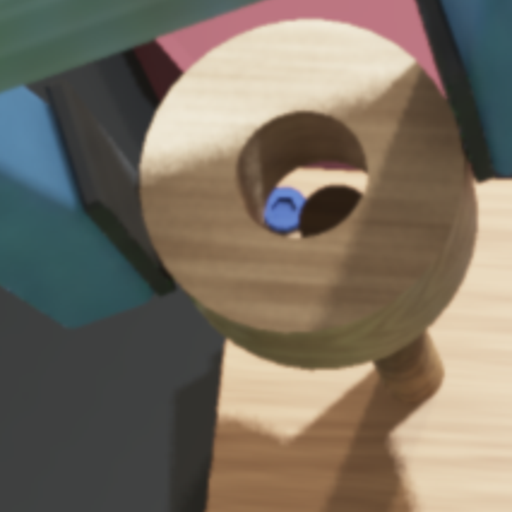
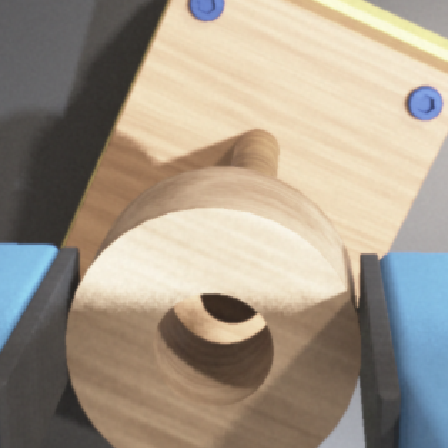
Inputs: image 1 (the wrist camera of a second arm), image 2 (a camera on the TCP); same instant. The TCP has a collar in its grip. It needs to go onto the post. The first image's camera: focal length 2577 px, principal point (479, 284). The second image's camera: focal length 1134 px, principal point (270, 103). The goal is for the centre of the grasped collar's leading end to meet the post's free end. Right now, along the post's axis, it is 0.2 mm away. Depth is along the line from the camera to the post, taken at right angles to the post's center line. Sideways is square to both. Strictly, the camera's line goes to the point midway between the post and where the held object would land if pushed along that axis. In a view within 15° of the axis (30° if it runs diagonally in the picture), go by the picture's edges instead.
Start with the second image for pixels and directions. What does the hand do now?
It's lined up and straight, so push it straight on.
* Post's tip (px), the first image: (336, 220)
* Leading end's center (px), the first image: (325, 221)
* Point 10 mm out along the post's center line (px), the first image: (319, 188)
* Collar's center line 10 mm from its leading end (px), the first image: (309, 189)
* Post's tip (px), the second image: (232, 293)
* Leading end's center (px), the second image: (224, 292)
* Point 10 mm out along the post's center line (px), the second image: (226, 330)
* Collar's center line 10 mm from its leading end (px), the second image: (216, 330)
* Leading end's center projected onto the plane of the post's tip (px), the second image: (224, 291)
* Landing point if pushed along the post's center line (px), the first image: (326, 222)

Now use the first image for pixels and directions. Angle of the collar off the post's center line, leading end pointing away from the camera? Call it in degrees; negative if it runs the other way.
0
